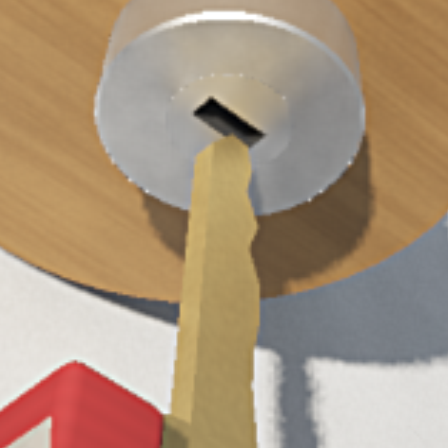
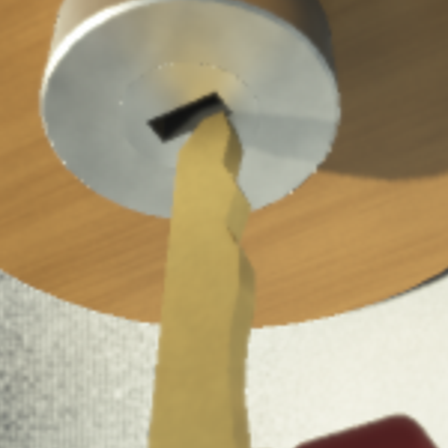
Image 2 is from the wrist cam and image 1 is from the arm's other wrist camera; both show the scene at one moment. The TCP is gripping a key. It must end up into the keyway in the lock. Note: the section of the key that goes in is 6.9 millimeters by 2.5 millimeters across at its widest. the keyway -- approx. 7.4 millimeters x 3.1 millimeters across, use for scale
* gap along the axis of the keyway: 0 mm
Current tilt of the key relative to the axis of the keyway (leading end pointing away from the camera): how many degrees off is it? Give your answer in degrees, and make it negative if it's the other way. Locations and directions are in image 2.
1
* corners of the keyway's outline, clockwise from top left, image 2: [145, 121], [215, 90], [233, 113], [163, 143]
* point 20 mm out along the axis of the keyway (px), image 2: [180, 311]
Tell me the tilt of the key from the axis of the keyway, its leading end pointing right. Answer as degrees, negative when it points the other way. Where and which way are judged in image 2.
2
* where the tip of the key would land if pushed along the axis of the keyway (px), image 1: [231, 145]
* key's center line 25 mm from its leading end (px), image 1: [219, 370]
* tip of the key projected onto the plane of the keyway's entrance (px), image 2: [220, 123]
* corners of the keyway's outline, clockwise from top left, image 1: [191, 113], [211, 96], [266, 135], [246, 151]
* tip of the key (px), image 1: [231, 146]
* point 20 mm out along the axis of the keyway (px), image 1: [218, 296]
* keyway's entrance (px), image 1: [228, 124]
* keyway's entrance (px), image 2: [189, 117]
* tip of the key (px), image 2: [220, 124]
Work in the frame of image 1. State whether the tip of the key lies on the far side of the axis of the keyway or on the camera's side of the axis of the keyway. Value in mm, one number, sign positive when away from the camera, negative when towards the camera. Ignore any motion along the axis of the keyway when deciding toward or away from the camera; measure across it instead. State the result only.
3
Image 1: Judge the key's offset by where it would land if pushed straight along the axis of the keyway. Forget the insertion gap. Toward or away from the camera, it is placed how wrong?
Too far away from the camera
